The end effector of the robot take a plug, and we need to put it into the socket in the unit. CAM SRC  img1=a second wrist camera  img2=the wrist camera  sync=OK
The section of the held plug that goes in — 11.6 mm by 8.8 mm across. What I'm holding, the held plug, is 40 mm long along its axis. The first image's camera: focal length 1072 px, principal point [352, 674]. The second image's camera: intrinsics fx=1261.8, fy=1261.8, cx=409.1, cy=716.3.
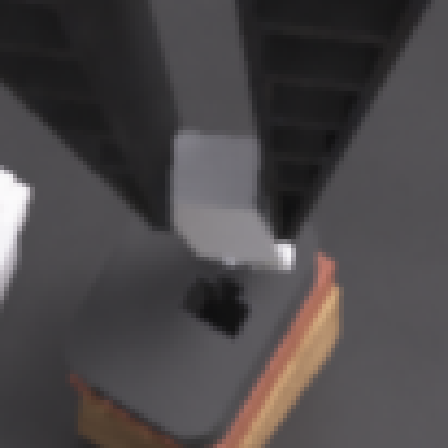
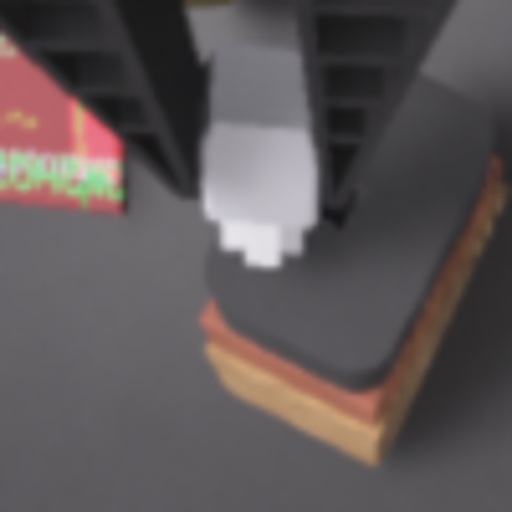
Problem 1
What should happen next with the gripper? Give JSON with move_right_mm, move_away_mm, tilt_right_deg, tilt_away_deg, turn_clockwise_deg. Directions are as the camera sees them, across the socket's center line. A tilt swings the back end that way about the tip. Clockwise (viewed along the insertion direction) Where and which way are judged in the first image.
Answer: {"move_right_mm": -10.1, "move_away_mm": -5.7, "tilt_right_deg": 6, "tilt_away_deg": 3, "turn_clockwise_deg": 25}

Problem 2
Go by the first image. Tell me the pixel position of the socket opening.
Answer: [215, 307]

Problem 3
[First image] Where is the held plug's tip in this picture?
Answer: [258, 247]

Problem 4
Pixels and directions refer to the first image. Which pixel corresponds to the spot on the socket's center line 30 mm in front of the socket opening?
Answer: [196, 251]

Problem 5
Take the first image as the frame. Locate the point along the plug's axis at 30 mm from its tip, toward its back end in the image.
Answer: [227, 193]

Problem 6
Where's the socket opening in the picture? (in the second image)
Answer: [318, 193]

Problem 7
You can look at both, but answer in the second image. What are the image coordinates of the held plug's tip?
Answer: [263, 229]

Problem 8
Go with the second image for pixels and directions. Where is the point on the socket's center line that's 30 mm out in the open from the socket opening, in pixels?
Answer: [307, 109]

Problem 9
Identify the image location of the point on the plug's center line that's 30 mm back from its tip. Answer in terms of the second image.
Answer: [262, 128]

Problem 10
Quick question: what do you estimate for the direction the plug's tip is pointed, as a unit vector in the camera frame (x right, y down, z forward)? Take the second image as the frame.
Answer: [-0.11, 0.04, 0.99]

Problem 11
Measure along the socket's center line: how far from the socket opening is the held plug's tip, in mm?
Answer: 8.6 mm

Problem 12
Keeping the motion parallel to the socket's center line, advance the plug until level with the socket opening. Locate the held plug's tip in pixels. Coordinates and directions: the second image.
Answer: [268, 248]

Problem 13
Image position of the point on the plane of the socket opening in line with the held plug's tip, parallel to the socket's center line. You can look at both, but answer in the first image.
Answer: [261, 263]
